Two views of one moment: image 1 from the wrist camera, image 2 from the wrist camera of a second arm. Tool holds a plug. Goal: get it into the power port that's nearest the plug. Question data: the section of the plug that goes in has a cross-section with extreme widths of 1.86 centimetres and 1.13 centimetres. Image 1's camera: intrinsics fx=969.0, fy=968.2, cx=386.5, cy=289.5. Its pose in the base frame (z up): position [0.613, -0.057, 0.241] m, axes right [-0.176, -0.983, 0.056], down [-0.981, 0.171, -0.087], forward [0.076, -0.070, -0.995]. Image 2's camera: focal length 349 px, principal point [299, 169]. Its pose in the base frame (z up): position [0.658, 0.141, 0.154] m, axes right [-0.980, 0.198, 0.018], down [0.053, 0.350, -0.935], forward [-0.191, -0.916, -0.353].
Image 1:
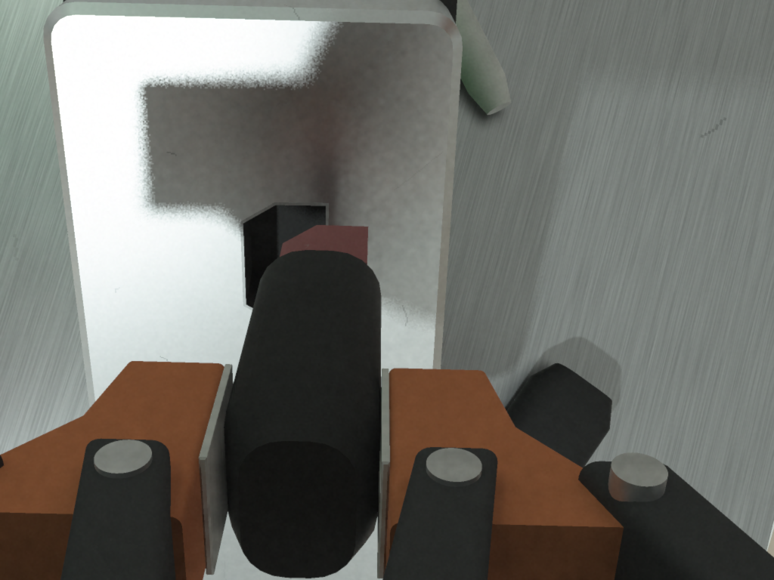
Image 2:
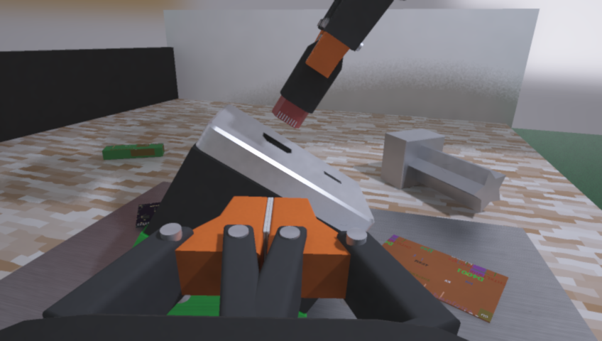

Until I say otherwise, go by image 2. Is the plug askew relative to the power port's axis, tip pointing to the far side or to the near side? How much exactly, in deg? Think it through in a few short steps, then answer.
If it were straight, the plug would be seen about 79° from end-on
It's seen about 76° from end-on
Its tail end leans 79 - 76 = 3° to the near side, so its tip points to the far side
Answer: 3 degrees to the far side

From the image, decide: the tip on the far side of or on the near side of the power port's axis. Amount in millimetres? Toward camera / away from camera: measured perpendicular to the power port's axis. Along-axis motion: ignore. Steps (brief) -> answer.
Image 2: tip at [285, 119], power port at [277, 144]
Image 1: tip at [325, 287], power port at [285, 265]
Let g be the gap along the axis, d the offset away from image 2's camera, and s the offset to the right in image 2
s ≈ -3.7 mm
In image 2 it looks 14.4 mm out along the axis: 0.96 g + 0.26 d = 14.4
In image 1 it looks 5.7 mm across the axis (right is positive): 1.0 d + 0.01 s = 5.7
Solving: g = 13.4 mm, d = 5.7 mm
Answer: 5.7 mm to the far side

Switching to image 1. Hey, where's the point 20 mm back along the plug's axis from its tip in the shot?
[316, 362]

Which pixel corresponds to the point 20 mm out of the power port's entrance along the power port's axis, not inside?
[277, 330]

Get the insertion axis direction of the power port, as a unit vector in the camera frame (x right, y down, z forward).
[-0.04, -0.45, 0.89]

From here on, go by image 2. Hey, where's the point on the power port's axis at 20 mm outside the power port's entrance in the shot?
[295, 115]

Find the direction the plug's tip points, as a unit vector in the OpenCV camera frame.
[-0.54, 0.78, 0.33]

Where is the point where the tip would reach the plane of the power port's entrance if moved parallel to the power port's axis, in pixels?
[273, 138]

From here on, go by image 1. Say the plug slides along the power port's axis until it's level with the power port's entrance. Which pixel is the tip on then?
[326, 247]
